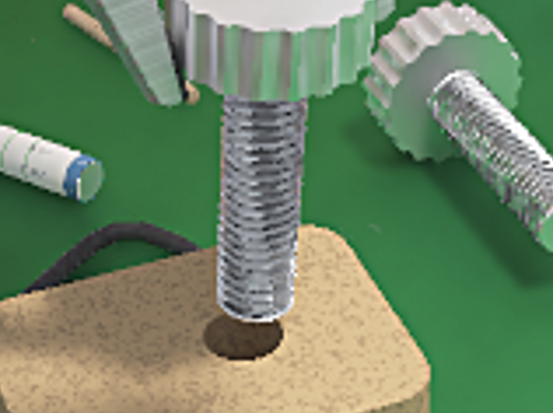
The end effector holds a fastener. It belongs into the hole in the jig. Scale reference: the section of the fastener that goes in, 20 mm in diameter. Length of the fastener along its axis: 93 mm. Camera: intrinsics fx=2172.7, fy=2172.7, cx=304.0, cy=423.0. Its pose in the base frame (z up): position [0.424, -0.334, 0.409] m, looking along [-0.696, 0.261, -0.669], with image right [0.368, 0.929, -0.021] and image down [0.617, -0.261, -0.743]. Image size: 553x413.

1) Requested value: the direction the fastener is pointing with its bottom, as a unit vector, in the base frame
[-0.03, -0.07, -1.00]

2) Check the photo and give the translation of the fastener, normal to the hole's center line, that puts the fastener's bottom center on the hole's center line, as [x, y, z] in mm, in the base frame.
[2.1, -4.3, 0.0]

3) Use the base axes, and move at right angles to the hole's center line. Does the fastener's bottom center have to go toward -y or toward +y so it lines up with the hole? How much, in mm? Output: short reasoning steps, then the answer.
Move to the right ≈ -3.4 mm, along [0.32, 0.95, 0.00]
Move further from the camera ≈ -3.4 mm, along [-0.95, 0.32, 0.00]
y: -3.4 × 0.95 + -3.4 × 0.32 = -4.3 mm
=> -y, 4.3 mm

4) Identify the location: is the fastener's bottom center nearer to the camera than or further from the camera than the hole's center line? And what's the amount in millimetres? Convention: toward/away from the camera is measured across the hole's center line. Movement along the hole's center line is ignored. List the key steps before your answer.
Bottom at (255, 300), hole at (243, 335)
Gap along the axis ≈ 8.4 mm
Pushed straight in, it lands at (256, 325)
Its miss has a component of 8.5 px further from the camera
Scale that way ≈ 2.51 px/mm
Offset = 8.5 / 2.51 = 3.4 mm
=> further, 3.4 mm

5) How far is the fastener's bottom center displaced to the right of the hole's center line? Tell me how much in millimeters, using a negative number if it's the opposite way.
3.4

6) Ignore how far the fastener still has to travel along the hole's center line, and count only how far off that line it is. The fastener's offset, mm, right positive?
3.4 mm

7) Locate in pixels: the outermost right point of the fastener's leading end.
(290, 300)

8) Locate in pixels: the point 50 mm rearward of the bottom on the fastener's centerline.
(263, 135)

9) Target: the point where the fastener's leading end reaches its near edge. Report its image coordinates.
(256, 322)

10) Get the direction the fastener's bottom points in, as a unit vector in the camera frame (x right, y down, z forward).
[-0.06, 0.74, 0.67]

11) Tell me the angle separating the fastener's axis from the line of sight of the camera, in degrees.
51°

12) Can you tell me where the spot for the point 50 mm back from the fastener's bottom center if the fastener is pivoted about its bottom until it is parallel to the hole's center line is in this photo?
(247, 135)
